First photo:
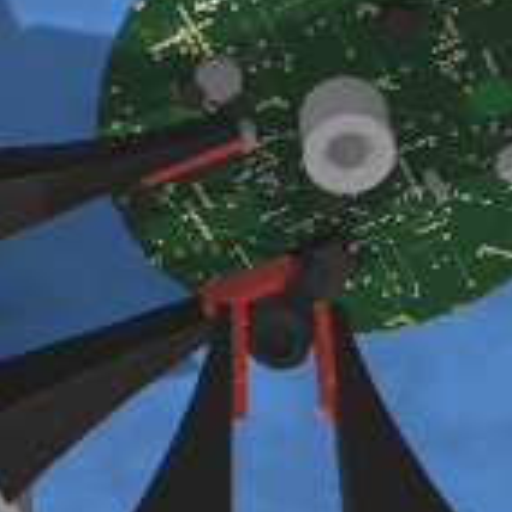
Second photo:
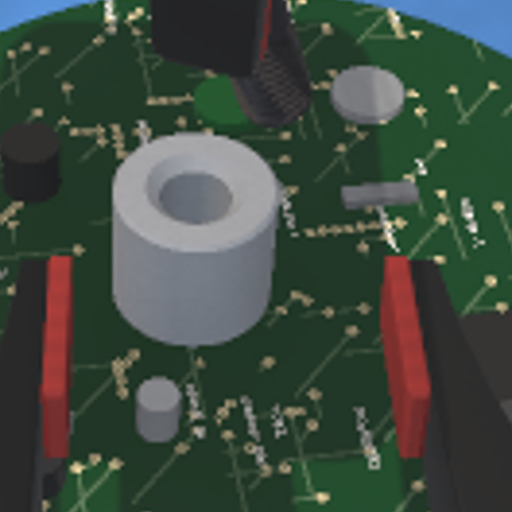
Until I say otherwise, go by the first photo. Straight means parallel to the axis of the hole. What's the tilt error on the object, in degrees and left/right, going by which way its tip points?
14° right
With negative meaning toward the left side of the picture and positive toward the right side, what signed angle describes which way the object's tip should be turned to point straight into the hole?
-14°
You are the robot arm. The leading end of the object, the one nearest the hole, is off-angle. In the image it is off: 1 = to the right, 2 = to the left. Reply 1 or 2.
1
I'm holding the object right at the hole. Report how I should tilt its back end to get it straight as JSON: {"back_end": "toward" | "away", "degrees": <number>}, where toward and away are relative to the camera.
{"back_end": "away", "degrees": 13}
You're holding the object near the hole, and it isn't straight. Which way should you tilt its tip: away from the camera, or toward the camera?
toward
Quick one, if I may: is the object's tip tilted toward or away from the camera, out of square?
Away
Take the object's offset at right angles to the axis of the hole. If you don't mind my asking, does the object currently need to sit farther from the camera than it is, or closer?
closer
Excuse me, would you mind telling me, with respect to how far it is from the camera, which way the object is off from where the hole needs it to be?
Too far from the camera
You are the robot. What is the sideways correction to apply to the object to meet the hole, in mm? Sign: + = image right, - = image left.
+8.1 mm
